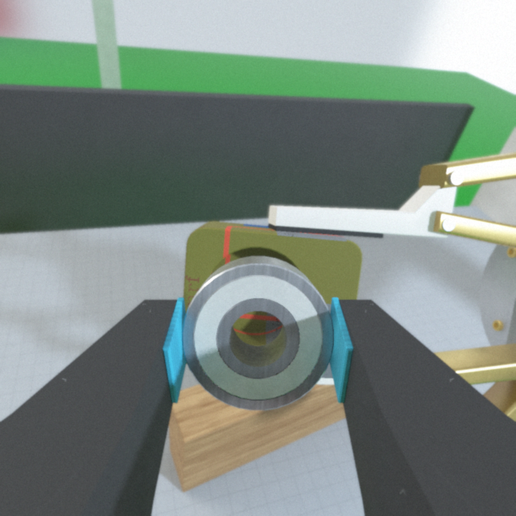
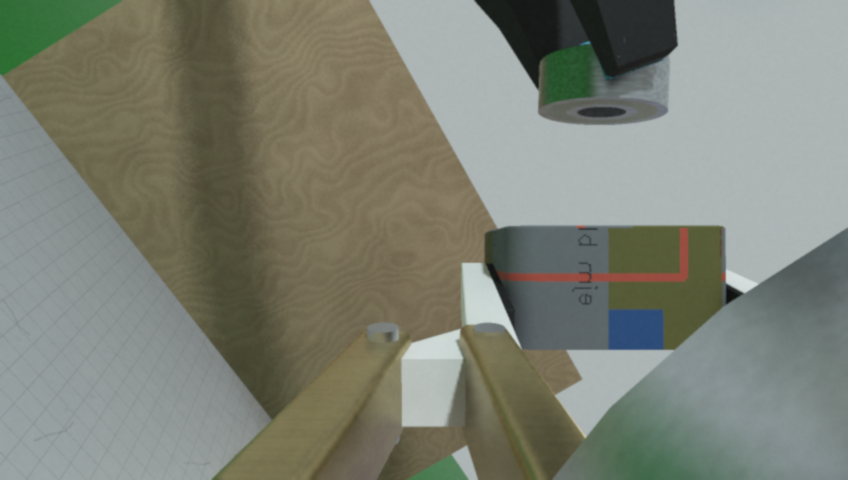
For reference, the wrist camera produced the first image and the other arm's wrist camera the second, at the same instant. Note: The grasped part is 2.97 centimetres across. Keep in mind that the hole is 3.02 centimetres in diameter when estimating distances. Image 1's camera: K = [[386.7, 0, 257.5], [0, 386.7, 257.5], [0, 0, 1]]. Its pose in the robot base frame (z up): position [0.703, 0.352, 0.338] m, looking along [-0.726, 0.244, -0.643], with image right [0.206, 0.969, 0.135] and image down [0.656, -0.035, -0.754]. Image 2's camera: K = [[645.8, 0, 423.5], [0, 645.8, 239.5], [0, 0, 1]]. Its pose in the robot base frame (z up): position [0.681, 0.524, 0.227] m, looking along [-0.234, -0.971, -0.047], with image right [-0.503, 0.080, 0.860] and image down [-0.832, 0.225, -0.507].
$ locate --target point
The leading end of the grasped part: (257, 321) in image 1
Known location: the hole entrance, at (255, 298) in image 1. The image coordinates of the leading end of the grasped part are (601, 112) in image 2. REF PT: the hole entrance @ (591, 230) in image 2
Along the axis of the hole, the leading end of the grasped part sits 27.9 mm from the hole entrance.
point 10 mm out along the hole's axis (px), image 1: (255, 308)
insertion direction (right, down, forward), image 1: [-0.01, -0.17, 0.99]
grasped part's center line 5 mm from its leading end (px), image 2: (602, 91)
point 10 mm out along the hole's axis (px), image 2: (591, 187)
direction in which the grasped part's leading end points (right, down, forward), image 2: [-0.05, 1.00, -0.02]
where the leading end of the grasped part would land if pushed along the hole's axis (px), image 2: (601, 230)
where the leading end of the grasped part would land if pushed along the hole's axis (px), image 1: (257, 290)
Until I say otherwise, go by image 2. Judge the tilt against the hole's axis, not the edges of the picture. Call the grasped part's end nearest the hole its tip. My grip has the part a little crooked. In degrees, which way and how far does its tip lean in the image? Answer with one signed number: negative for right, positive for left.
2.5°
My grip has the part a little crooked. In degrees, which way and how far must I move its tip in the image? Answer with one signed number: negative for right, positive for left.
-2.5°
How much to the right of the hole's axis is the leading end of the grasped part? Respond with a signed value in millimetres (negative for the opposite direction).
+2.4
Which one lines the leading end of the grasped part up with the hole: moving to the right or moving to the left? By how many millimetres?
left, 2.4 mm
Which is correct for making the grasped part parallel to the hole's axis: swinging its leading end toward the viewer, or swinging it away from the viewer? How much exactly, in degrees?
away, 1.0°
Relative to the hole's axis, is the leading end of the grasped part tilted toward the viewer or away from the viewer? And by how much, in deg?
toward, 1.0°
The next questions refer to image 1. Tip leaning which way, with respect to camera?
Away from the camera.
